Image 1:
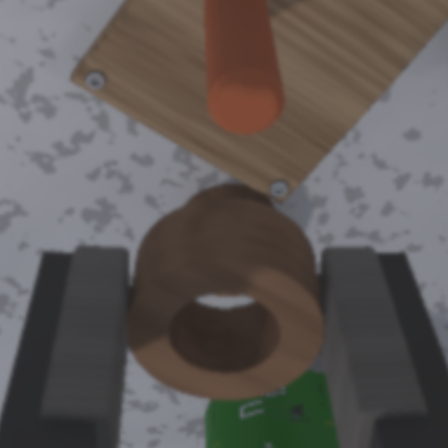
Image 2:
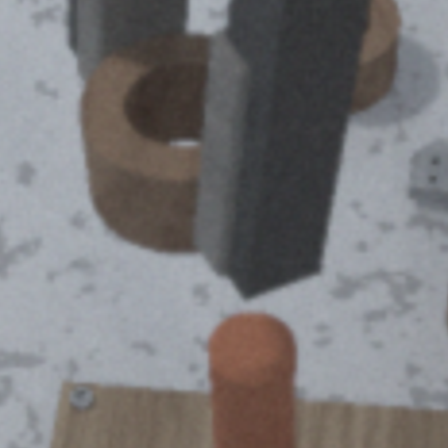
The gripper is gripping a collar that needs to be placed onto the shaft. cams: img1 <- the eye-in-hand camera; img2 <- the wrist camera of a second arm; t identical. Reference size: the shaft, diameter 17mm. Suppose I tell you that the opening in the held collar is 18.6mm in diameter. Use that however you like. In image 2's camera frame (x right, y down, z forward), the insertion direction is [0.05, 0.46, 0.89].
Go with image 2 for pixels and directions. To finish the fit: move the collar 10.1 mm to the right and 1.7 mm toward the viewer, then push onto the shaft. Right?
Not yet. Tilt the collar's rear end 3° toward the viewer, pivoting on its leading end. Then make that move, and slide it straight on.
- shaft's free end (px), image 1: x=246, y=106
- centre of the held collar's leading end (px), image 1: x=225, y=269
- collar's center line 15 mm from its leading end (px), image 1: x=224, y=325
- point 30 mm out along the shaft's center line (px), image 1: x=256, y=188
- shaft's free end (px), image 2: x=251, y=341
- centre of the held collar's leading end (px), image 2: x=186, y=182
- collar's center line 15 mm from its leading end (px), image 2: x=182, y=114
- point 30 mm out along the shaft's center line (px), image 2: x=249, y=239
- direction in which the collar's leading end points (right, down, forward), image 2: [0.05, 0.51, 0.86]
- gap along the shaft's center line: 43.7 mm
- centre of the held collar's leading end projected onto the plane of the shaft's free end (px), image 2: x=198, y=336
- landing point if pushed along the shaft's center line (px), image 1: x=218, y=138

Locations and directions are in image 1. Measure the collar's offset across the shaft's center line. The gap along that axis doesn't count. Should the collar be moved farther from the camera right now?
No

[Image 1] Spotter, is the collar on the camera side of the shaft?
No

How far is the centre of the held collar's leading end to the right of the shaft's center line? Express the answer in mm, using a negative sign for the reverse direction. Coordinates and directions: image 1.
-6.8

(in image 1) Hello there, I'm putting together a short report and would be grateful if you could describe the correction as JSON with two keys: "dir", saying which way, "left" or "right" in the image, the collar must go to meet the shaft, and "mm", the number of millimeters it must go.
{"dir": "right", "mm": 6.8}

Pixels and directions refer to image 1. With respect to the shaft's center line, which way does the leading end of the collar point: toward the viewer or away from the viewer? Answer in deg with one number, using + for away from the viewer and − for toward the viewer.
2
